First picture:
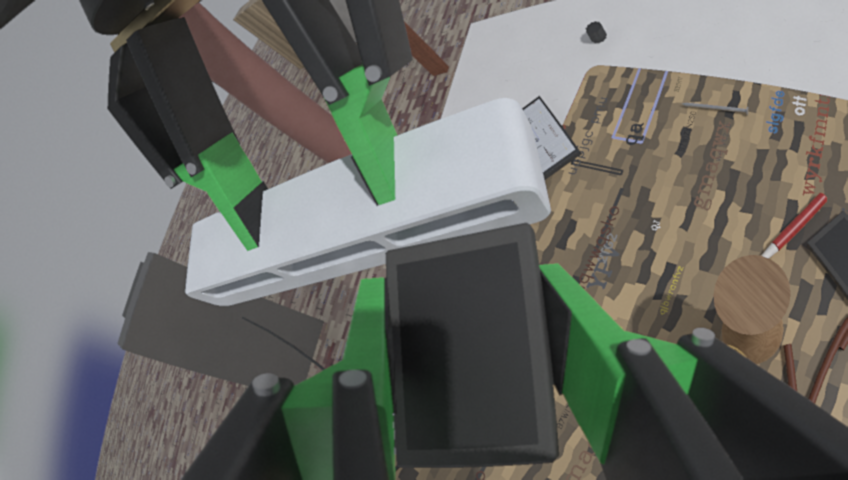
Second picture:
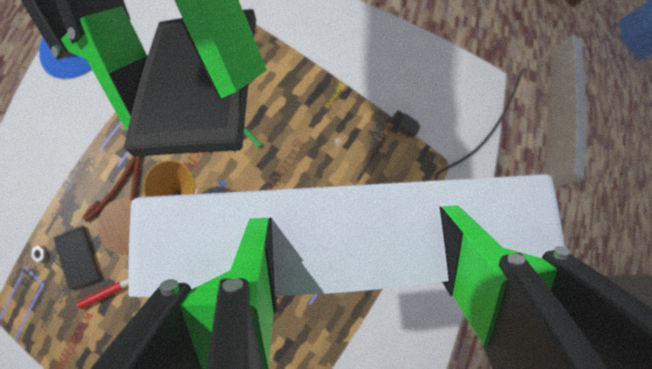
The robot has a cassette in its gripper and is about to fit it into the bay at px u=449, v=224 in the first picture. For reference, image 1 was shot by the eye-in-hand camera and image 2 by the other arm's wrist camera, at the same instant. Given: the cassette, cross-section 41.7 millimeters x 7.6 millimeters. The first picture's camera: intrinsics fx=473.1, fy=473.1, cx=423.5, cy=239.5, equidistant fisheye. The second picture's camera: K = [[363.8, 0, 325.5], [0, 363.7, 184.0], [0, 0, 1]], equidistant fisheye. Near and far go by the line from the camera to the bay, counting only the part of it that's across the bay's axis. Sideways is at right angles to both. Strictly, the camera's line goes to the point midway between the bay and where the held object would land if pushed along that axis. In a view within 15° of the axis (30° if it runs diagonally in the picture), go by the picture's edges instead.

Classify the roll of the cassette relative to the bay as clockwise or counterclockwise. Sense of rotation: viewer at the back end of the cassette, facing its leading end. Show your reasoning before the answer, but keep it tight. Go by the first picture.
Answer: Across its leading end, its midline runs from (392, 252) to (529, 225)
Matched to the bay, that would run from (394, 253) to (527, 224)
So it's rolled about 4° clockwise
Answer: clockwise

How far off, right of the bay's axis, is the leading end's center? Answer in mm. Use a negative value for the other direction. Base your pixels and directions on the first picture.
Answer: 1.8

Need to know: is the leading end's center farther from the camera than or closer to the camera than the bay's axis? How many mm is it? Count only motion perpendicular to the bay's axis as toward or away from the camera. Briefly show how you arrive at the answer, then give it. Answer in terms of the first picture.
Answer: The first picture: leading end at (457, 239), bay at (449, 224)
The second picture: leading end at (180, 149), bay at (214, 200)
Let g be the gap along the axis, d the offset away from the first picture's camera, and s the offset to the right in the first picture
s ≈ 1.8 mm
In the first picture it looks 4.5 mm out along the axis: 0.91 g + 0.42 d = 4.5
In the second picture it looks 16.2 mm out along the axis: 0.97 g - 0.21 d - 0.15 s = 16.2
Solving: g = 13.1 mm, d = -17.7 mm
Answer: 17.7 mm closer

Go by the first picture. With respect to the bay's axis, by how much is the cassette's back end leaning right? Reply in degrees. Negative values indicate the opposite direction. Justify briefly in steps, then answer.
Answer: Leading end at (457, 239)
50 mm back along its center line: (473, 426)
If it were straight, that would be at (478, 426)
The difference has a component of 5.1 px left
At about 4.03 px/mm, that's 5.1 / 4.03 = 1.3 mm
Its back end leans asin(1.3 / 50) = 1° that way, so its leading end points right
Answer: -1

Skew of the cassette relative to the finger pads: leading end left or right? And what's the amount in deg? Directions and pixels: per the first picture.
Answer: 1° right

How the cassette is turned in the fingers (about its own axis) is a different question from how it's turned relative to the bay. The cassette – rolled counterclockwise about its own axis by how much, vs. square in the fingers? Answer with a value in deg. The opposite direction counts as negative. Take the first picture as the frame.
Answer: 25

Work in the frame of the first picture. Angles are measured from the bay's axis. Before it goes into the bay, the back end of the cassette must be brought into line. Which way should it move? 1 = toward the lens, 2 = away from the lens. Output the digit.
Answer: 1

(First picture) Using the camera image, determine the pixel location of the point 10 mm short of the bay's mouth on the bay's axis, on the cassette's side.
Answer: (453, 253)

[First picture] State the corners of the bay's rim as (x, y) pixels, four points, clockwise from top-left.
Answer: (381, 236), (510, 198), (520, 211), (397, 246)

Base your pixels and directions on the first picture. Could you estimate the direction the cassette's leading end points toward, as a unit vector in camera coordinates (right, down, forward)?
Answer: [-0.06, -0.94, 0.33]

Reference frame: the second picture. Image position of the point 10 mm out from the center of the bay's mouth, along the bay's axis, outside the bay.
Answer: (214, 173)

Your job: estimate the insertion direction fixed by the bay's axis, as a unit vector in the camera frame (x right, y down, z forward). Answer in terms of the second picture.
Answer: [0.07, 0.95, -0.29]

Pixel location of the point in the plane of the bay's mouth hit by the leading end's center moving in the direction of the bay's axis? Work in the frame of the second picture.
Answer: (177, 188)

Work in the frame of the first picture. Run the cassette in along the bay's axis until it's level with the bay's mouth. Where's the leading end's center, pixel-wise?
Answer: (452, 197)

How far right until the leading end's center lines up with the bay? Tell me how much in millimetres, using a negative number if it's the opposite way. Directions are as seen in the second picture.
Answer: 12.6
